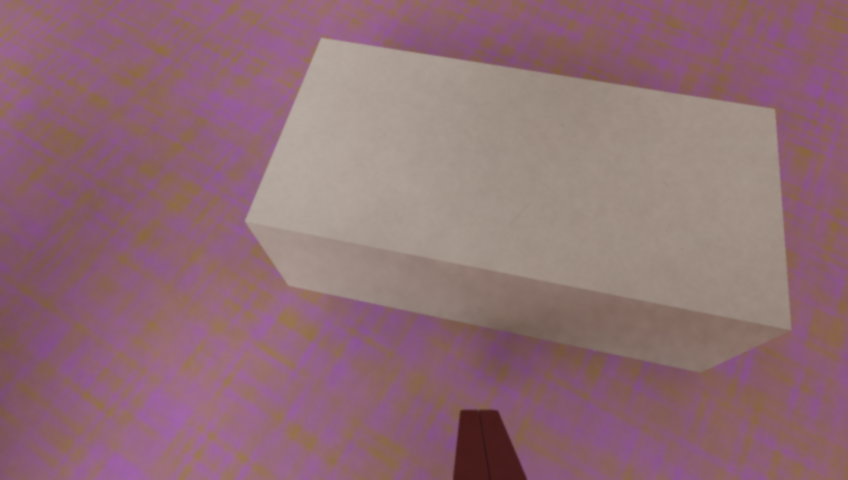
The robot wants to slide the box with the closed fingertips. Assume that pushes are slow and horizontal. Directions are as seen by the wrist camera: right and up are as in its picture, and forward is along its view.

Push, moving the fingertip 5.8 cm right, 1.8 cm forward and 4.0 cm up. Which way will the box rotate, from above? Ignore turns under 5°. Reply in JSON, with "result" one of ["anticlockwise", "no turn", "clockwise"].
{"result": "anticlockwise"}
